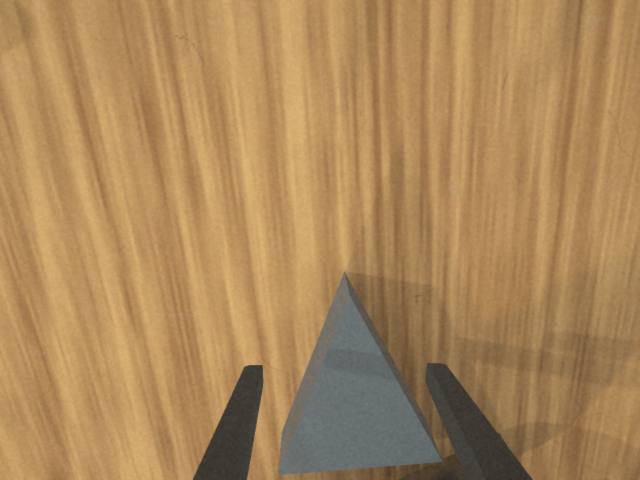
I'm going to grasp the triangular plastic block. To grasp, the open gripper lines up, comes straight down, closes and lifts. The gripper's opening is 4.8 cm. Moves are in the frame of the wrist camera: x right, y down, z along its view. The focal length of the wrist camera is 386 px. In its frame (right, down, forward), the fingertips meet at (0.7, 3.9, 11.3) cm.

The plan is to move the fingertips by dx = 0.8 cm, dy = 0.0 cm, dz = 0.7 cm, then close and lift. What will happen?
A finger catches its edge, and pushes it aside.

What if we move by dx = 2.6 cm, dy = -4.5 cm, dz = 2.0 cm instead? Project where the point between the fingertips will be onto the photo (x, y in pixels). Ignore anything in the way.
(417, 221)

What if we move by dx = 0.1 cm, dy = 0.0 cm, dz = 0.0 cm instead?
(348, 372)
